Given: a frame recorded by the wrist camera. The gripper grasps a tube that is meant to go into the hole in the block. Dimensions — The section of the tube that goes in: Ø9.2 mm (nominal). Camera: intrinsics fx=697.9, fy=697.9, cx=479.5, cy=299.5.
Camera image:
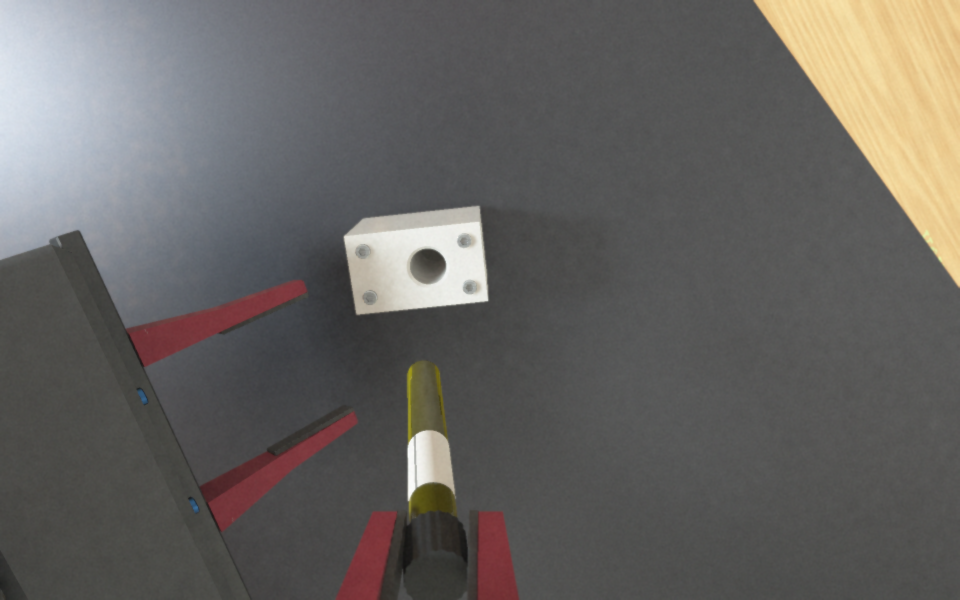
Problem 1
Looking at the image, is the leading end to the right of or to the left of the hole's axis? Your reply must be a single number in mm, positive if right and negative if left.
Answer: 7.0
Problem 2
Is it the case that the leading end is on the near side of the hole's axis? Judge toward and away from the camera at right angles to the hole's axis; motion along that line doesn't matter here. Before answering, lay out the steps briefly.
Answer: Leading end at (423, 374), hole at (428, 267)
Gap along the axis ≈ 37.9 mm
Pushed straight in, it lands at (432, 333)
Its miss has a component of 62.9 px to the far side
Scale that way ≈ 2.9 px/mm
Offset = 62.9 / 2.9 = 21.7 mm
Answer: no
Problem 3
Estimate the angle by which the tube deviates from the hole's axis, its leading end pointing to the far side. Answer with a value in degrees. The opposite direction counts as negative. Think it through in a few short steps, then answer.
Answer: If it were straight, the tube would be seen about 22° from end-on
It's seen about 23° from end-on
Its rear end leans 23 - 22 = 1° to the far side, so its leading end points to the near side
Answer: -1
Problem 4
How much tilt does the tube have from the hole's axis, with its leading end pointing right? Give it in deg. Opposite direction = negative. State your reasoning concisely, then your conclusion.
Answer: Leading end at (423, 374)
50 mm back along its center line: (429, 465)
If it were straight, that would be at (405, 458)
The difference has a component of 25.5 px right
At about 4.63 px/mm, that's 25.5 / 4.63 = 5.5 mm
Its rear end leans asin(5.5 / 50) = 6° that way, so its leading end points left
Answer: -6
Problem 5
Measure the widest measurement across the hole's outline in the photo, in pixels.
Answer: 37
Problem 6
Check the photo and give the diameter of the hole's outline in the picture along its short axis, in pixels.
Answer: 36
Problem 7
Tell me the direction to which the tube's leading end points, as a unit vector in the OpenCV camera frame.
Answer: [-0.10, -0.30, 0.95]
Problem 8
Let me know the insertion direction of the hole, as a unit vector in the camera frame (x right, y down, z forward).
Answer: [0.00, -0.26, 0.97]
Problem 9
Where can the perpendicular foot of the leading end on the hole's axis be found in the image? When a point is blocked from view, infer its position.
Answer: (418, 296)
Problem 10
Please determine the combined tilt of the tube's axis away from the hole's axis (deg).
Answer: 6
